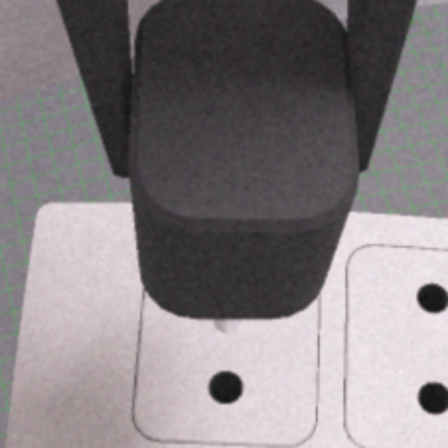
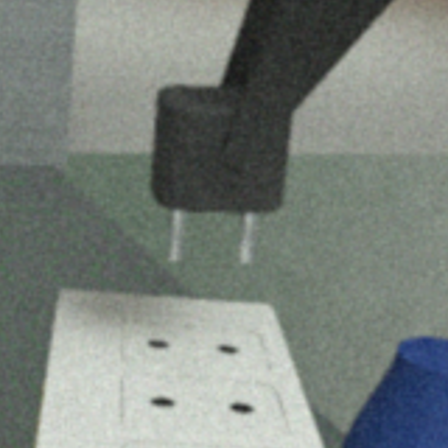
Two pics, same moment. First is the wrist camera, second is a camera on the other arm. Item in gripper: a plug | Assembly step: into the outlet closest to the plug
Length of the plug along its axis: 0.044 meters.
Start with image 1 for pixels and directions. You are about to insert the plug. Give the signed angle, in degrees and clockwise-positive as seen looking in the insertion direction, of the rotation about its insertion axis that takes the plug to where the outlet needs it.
+3.8°
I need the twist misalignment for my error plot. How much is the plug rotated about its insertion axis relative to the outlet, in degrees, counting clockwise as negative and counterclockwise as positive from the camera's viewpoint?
3.8°
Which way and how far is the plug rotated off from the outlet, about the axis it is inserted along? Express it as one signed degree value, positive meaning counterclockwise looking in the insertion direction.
+3.8°
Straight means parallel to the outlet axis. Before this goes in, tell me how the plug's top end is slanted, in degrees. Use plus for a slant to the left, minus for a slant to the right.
-3.6°
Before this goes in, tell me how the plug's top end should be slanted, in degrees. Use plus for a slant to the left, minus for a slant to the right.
+3.6°
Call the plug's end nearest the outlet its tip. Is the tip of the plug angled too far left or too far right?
Too far left
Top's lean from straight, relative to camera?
1.9° toward the camera.
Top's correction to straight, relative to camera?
1.9° away from the camera.
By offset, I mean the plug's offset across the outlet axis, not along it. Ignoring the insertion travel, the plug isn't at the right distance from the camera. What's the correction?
Bring it closer to the camera.
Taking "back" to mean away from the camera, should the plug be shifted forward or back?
forward
